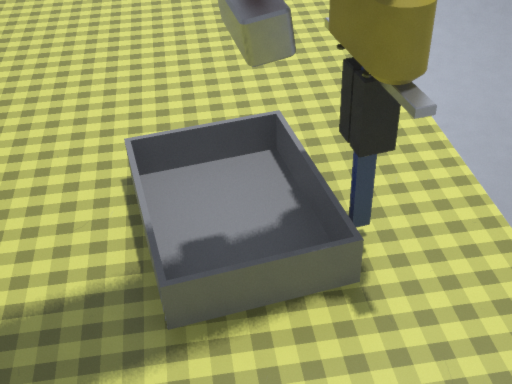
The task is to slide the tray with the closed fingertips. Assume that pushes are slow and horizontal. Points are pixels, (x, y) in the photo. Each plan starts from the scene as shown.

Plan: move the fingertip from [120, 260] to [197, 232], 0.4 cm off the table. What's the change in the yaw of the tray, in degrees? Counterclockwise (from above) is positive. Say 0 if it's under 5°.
0

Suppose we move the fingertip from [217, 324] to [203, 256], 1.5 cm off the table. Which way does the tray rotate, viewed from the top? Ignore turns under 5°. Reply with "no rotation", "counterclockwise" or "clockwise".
clockwise

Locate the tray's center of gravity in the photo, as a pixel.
[232, 211]

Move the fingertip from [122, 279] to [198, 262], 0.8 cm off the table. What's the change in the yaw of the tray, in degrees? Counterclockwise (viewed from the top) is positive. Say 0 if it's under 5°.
13

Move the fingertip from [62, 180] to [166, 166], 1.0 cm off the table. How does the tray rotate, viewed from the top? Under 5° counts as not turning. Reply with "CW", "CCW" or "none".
CW
